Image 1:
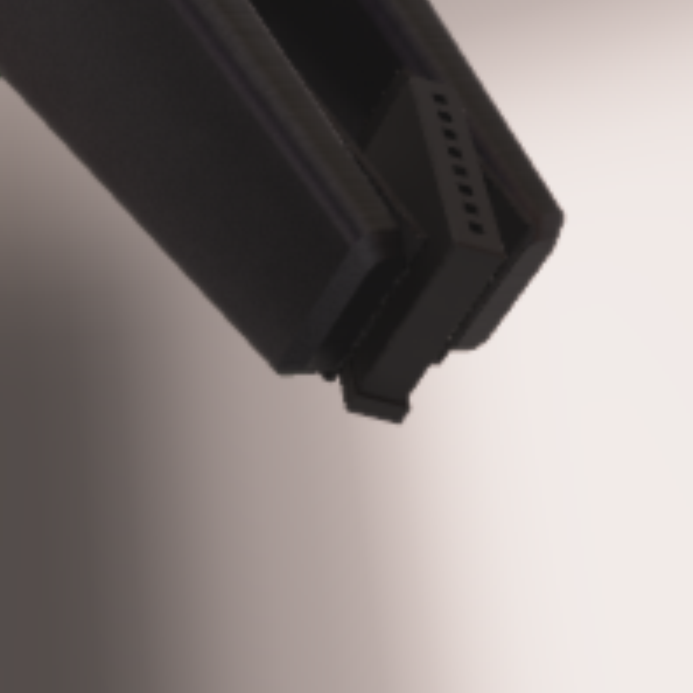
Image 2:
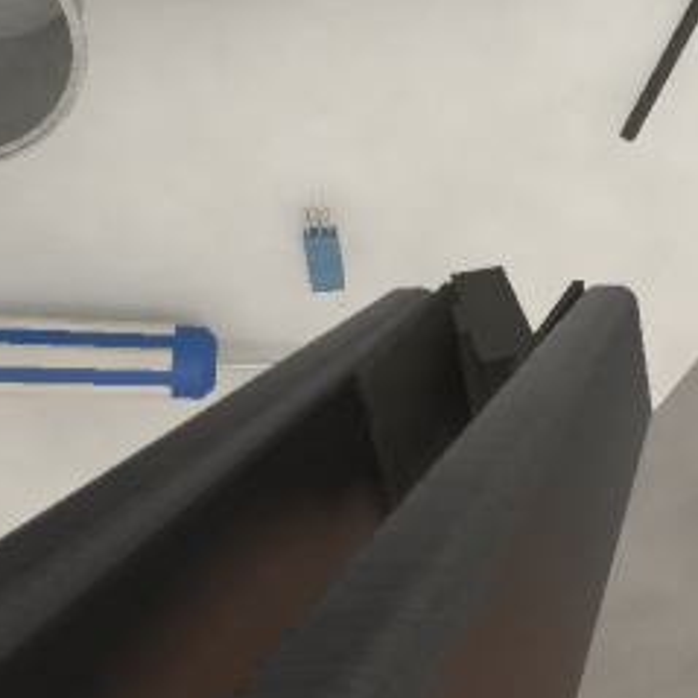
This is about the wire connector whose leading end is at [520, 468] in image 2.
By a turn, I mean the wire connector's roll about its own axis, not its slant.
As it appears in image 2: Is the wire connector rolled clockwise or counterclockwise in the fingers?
Counterclockwise
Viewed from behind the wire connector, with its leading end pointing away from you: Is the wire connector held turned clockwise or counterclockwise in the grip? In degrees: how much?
27° counterclockwise
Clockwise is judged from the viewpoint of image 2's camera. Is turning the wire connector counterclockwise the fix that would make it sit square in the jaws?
No
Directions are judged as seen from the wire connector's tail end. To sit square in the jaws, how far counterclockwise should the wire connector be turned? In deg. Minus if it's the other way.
-27
